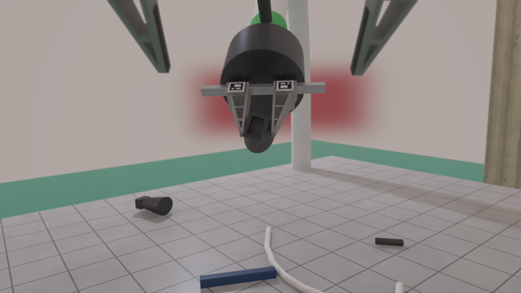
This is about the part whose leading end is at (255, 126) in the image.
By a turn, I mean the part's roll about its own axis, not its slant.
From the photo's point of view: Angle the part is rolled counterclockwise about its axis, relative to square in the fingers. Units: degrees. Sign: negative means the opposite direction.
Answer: -18
